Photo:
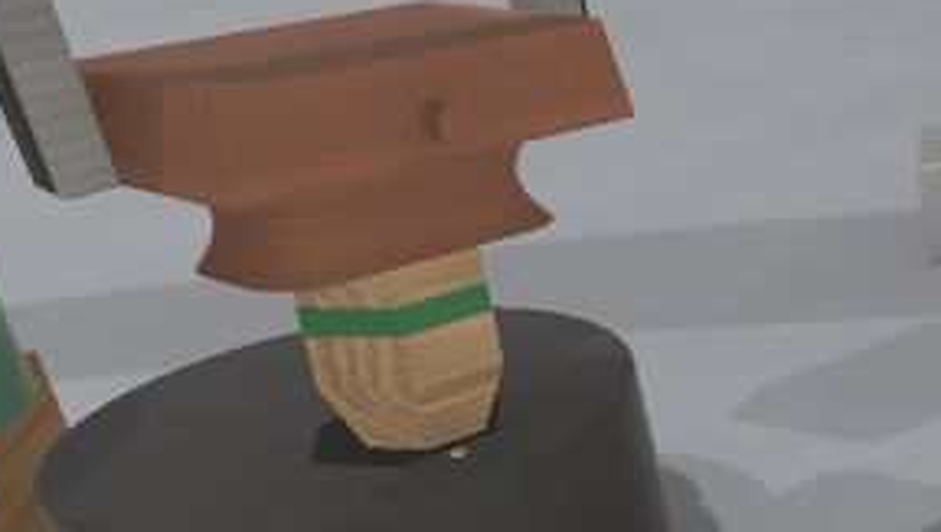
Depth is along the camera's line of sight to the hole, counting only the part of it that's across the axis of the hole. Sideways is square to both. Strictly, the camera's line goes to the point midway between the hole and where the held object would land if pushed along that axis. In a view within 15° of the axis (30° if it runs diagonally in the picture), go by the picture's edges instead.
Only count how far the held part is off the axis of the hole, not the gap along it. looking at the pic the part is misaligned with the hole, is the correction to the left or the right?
to the left

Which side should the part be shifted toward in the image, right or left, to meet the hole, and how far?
Left, 2.4 mm

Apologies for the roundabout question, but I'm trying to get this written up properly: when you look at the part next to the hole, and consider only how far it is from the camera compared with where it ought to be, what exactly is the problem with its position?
It's too close to the camera

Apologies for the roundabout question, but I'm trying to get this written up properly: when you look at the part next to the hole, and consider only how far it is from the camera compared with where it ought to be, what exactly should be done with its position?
Move it farther from the camera

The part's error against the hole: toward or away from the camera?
Toward

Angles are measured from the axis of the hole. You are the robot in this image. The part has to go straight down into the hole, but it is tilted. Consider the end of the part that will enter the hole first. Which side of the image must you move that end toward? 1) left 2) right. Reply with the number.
2

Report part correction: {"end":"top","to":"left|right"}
{"end":"top","to":"left"}

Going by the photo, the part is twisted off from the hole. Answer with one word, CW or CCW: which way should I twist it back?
CW
